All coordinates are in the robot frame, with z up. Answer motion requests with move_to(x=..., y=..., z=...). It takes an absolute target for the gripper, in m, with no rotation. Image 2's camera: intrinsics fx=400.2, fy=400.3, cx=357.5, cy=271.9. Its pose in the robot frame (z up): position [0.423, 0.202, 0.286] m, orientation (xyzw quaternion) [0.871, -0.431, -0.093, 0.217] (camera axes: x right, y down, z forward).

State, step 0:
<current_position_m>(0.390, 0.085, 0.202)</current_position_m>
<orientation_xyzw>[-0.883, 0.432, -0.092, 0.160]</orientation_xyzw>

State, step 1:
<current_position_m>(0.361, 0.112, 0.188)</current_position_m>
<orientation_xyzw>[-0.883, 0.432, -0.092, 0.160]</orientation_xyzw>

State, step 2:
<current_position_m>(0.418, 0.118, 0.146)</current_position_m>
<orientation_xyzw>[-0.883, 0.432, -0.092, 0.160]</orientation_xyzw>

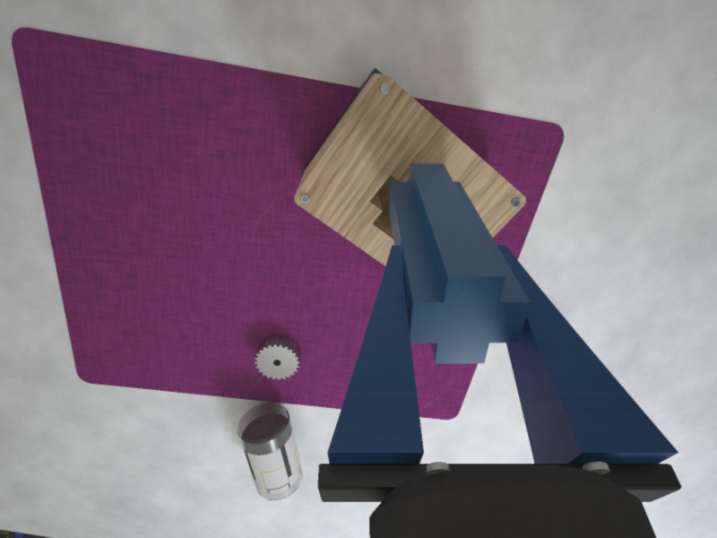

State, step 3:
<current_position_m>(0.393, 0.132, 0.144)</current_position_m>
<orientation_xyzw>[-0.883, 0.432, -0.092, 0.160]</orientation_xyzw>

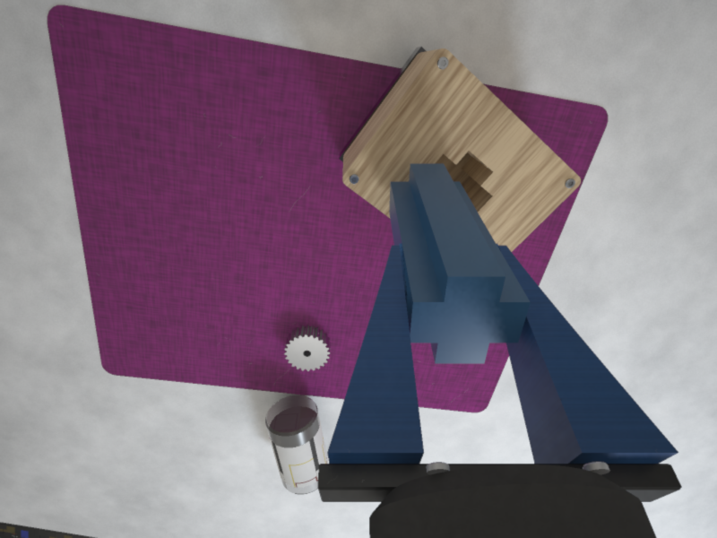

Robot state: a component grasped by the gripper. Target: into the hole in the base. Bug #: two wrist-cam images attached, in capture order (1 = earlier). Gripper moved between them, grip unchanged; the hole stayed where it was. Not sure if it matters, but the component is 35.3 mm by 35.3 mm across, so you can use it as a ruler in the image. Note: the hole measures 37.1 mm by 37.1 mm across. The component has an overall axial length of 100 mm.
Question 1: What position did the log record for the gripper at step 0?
(0.390, 0.085, 0.202)

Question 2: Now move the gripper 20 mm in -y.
move_to(x=0.393, y=0.112, z=0.144)

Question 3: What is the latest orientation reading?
[-0.883, 0.432, -0.092, 0.160]
